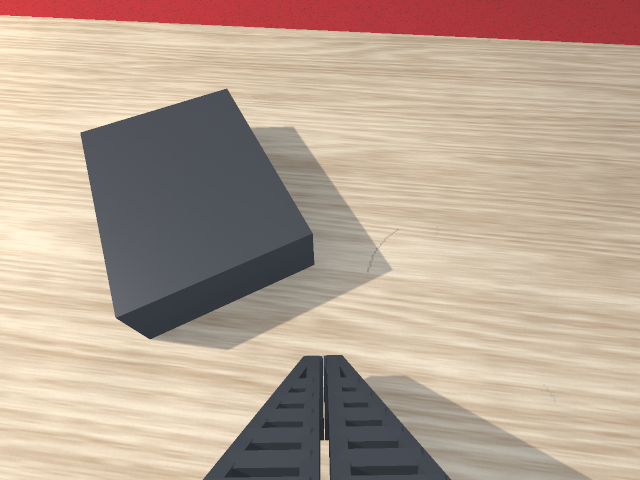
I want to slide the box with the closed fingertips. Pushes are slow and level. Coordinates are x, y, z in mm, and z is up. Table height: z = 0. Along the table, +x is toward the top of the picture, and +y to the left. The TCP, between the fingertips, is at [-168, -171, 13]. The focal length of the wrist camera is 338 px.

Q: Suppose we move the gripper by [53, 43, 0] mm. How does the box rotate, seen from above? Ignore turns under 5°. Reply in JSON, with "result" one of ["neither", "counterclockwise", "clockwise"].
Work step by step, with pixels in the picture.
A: The push goes from [323, 365] to [209, 217].
In the picture, it goes mostly up.
The center of mass is at [193, 196].
The push's line passes through the center of mass.
Pushing up, through the center of mass, slides it with almost no turn.
Answer: {"result": "neither"}
